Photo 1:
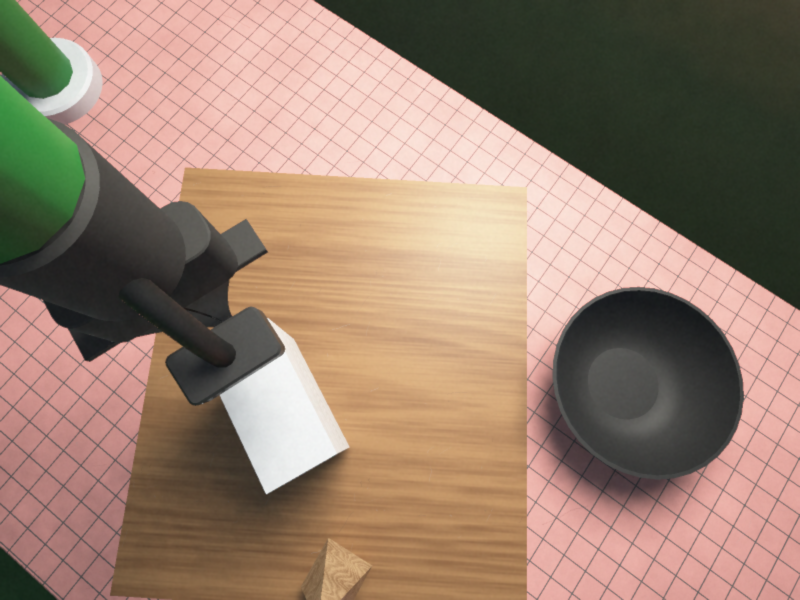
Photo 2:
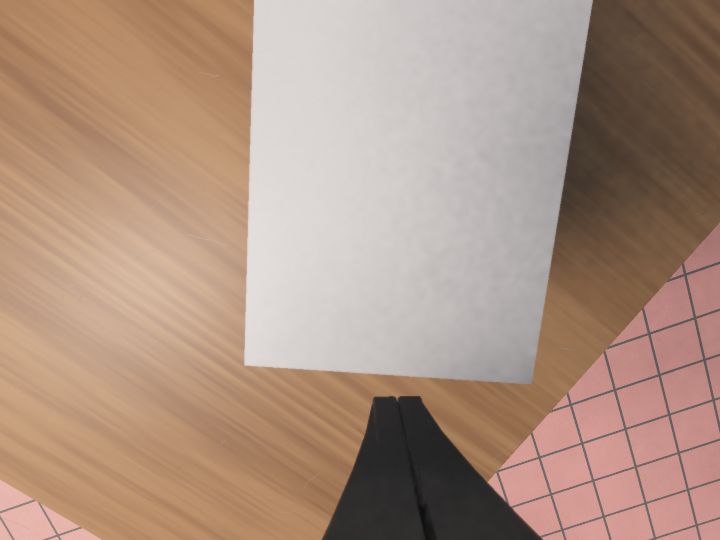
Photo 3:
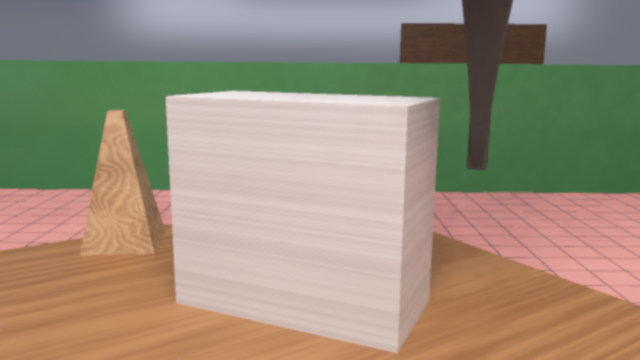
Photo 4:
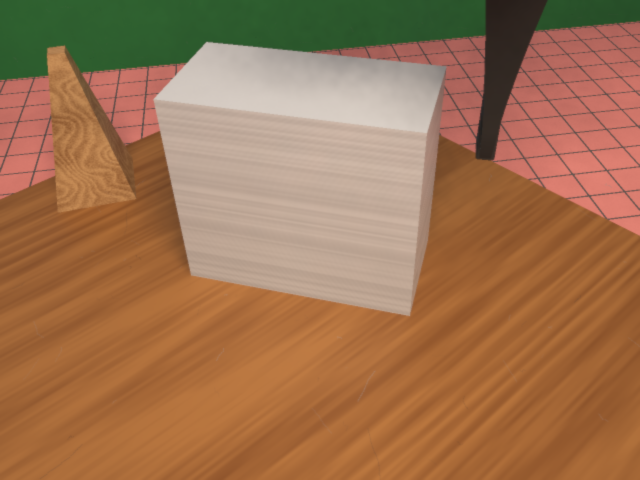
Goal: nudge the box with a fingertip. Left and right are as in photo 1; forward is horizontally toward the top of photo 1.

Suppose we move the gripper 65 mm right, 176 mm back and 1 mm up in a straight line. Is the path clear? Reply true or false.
false
